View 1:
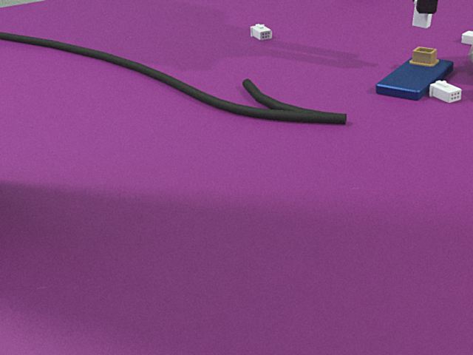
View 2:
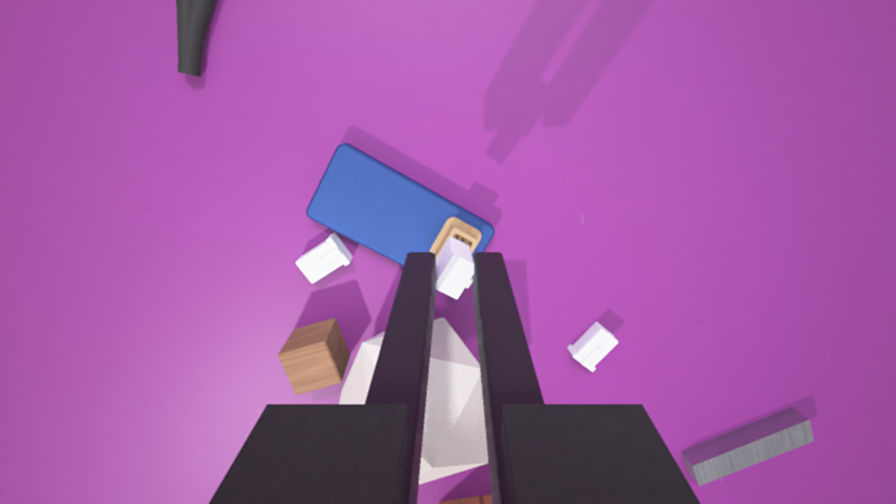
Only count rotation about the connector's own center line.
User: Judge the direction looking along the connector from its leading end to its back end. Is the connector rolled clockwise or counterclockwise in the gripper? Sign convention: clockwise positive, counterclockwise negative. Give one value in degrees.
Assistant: -30.1
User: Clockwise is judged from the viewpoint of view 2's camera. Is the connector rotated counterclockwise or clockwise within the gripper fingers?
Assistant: clockwise
